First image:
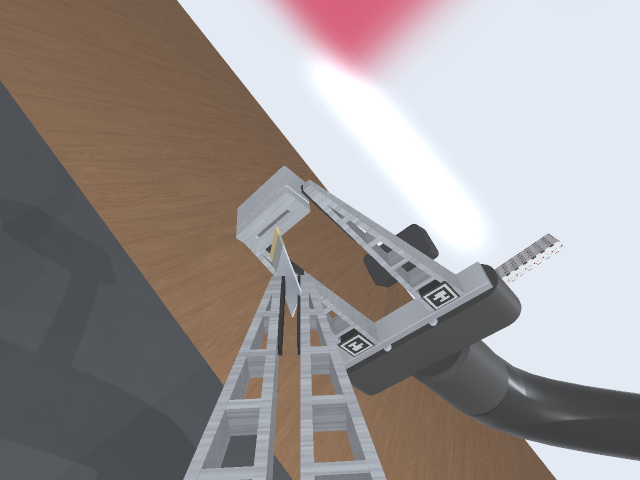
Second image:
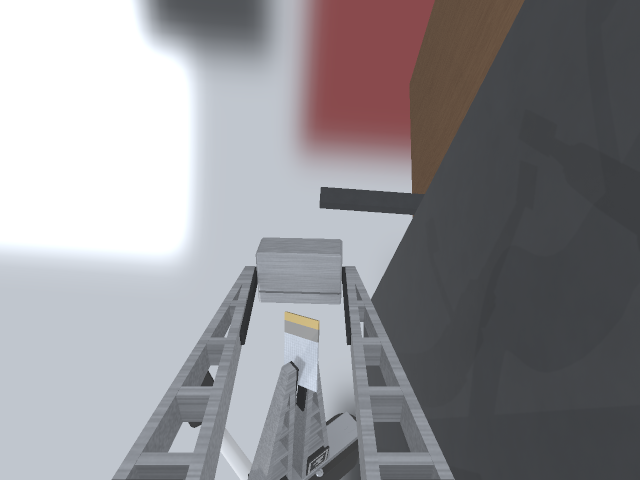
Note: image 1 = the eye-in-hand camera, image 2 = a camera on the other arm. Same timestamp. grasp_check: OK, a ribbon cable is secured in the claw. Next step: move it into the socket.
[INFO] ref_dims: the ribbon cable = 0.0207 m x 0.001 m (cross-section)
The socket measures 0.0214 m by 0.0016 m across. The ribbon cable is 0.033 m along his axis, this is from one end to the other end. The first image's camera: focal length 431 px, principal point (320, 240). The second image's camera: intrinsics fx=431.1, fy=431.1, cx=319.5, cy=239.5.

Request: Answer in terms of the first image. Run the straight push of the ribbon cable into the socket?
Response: No. Swing the ribbon cable's tail end 14 deg left and 14 deg toward the camera, pivoting on its tip. Roll it 37 deg clockwise, as seen from its tail end. Then push it straight in.

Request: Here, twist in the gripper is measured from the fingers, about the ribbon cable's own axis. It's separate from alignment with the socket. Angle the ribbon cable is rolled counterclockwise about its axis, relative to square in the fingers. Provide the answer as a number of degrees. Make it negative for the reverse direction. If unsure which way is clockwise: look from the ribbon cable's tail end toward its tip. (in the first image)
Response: -13
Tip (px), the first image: (273, 241)
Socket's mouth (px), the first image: (272, 224)
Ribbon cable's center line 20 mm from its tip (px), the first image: (286, 277)
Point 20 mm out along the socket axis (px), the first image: (274, 252)
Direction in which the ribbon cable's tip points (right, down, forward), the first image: [-0.34, -0.77, 0.53]
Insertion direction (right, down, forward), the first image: [-0.11, -0.65, 0.75]
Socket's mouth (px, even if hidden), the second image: (301, 293)
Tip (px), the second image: (301, 316)
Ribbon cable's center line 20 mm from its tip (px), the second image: (300, 357)
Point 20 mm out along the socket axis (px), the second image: (301, 328)
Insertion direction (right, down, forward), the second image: [0.00, -0.90, -0.44]
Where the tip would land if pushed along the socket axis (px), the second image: (301, 293)
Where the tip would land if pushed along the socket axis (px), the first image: (272, 224)
